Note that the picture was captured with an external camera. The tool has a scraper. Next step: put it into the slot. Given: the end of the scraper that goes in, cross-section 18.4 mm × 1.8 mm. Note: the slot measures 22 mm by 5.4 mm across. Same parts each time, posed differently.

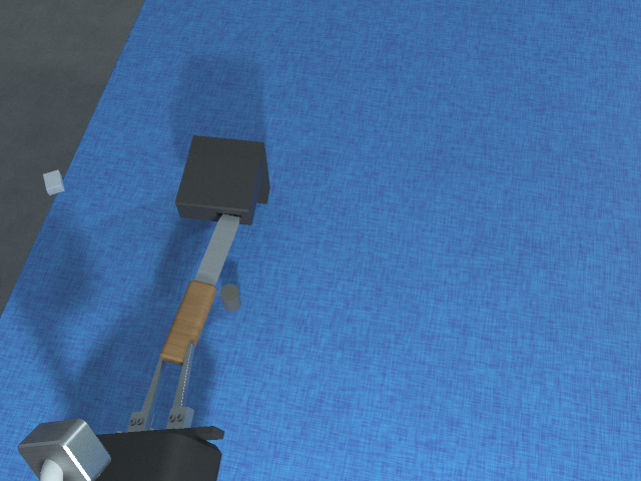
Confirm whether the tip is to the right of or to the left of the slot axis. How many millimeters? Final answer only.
Right, 2.4 mm
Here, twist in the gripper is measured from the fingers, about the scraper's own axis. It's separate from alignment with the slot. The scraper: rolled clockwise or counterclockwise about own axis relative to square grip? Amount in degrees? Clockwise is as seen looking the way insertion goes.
Clockwise, 32 degrees
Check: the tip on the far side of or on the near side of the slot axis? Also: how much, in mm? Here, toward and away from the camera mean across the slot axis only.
Near side, 3.2 mm

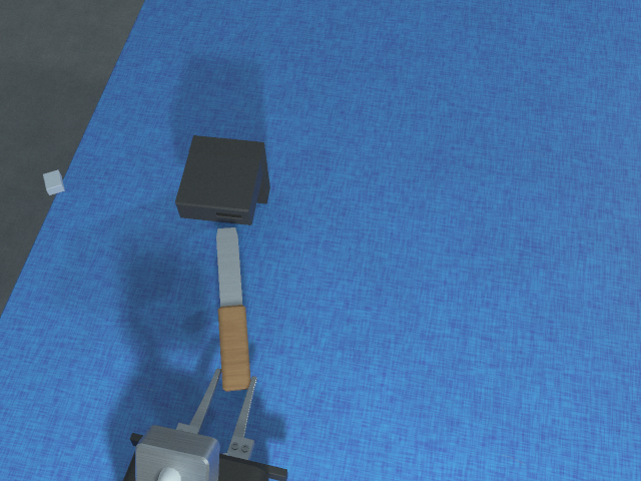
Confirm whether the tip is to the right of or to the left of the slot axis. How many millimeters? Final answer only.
Right, 0.6 mm
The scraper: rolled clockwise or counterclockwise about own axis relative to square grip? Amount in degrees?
Clockwise, 10 degrees
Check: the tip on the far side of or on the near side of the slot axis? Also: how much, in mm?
Far side, 2.1 mm

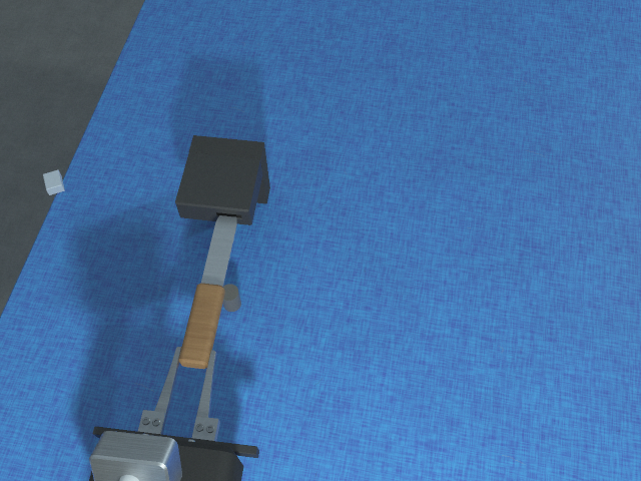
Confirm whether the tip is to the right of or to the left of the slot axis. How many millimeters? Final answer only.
Left, 0.4 mm
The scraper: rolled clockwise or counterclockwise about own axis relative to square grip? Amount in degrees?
Clockwise, 3 degrees
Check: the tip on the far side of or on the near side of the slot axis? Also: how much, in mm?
Near side, 0.6 mm

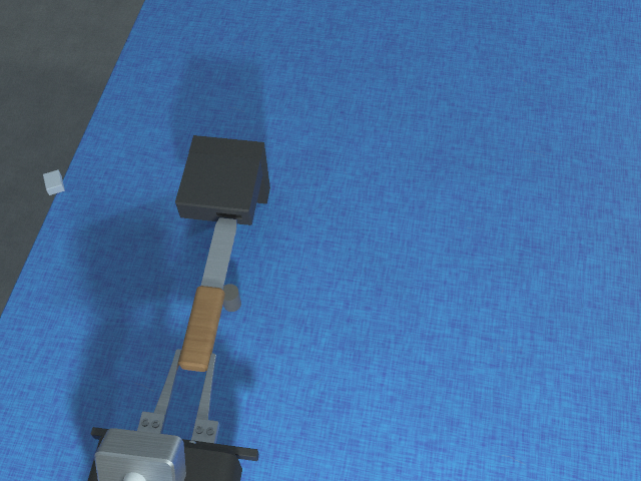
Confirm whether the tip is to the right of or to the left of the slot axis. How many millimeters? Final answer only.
0.0 mm
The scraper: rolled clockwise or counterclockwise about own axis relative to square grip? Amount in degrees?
0 degrees
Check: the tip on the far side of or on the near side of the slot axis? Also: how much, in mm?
0.0 mm

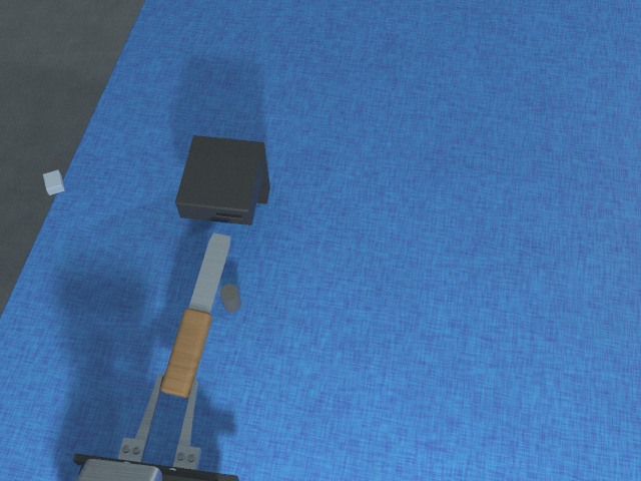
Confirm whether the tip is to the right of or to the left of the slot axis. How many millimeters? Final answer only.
Left, 1.7 mm
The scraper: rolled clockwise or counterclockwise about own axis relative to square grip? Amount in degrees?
Counterclockwise, 2 degrees
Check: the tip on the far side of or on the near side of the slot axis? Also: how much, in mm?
Near side, 5.2 mm

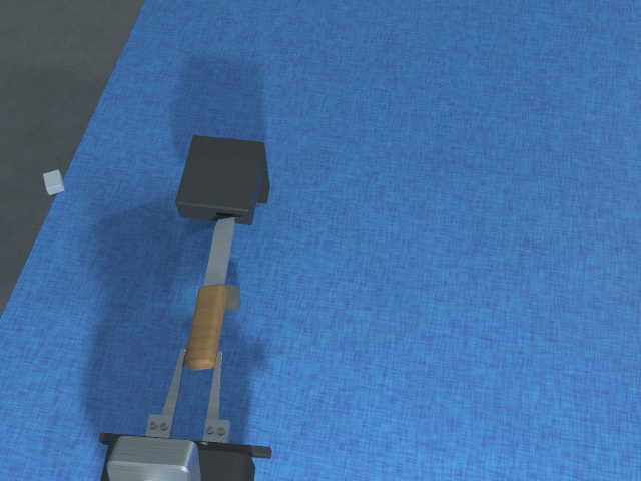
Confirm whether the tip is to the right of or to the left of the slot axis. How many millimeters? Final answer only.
Left, 1.2 mm
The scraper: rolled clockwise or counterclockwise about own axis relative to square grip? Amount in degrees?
Counterclockwise, 20 degrees
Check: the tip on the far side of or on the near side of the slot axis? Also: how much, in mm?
Near side, 5.2 mm

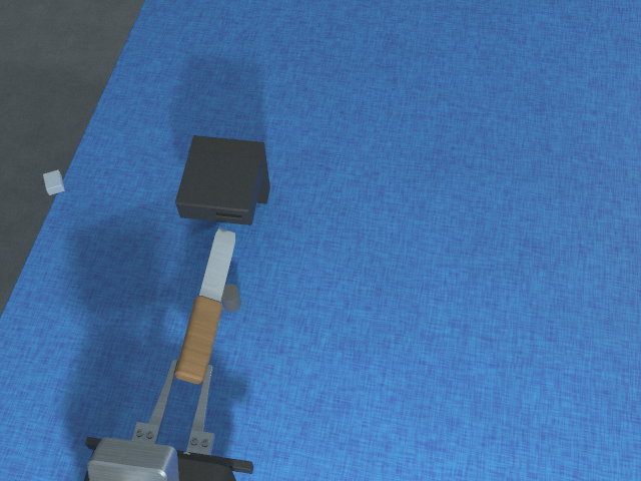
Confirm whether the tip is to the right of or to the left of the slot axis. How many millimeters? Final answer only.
Right, 1.6 mm
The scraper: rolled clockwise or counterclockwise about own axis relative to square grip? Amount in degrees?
Clockwise, 24 degrees
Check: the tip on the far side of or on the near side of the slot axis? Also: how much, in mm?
Far side, 5.6 mm
